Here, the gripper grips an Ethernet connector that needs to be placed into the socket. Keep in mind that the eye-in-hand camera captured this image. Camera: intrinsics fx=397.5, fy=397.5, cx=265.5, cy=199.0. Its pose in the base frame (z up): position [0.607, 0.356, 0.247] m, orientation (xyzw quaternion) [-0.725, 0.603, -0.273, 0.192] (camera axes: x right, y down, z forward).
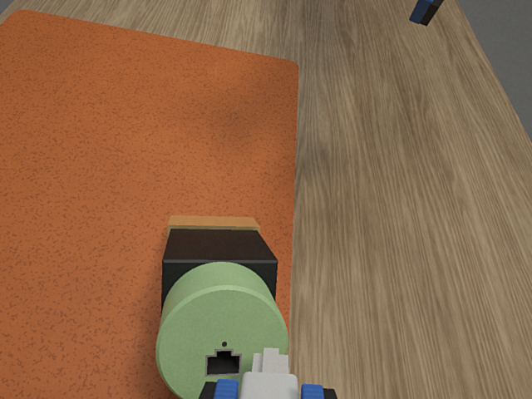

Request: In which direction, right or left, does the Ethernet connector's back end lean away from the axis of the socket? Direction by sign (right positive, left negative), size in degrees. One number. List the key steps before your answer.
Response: Leading end at [270, 362]
10 mm back along its center line: [269, 380]
If it were straight, that would be at [276, 379]
The difference has a component of 6.6 px left
At about 3.17 px/mm, that's 6.6 / 3.17 = 2.1 mm
Its back end leans asin(2.1 / 10) = 12° that way, so its leading end points right
So: -12
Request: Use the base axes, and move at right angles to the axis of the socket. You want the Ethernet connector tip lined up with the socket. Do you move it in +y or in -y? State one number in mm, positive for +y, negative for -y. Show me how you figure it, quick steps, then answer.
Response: Move right ≈ -16.7 mm, along [0.38, -0.91, 0.18]
Move away from the camera ≈ 6.9 mm, along [-0.61, -0.39, -0.69]
y: -16.7 × -0.91 + 6.9 × -0.39 = 12.5 mm
So: 12.5
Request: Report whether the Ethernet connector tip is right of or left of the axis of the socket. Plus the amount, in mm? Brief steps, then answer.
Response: Leading end at [270, 362], socket at [223, 365]
Gap along the axis ≈ 18.0 mm
Pushed straight in, it lands at [262, 337]
Its miss has a component of 43.9 px right
Scale that way ≈ 2.63 px/mm
Offset = 43.9 / 2.63 = 16.7 mm
So: right, 16.7 mm
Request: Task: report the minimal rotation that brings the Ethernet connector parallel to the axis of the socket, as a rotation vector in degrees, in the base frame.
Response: [8, 3, 9]
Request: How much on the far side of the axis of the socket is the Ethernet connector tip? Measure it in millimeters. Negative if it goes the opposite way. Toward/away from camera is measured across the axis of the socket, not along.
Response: -6.9
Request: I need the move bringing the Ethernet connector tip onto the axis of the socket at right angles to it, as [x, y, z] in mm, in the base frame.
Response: [-10.5, 12.4, -7.8]
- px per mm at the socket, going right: 2.7
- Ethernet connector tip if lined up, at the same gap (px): [227, 394]
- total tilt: 12°
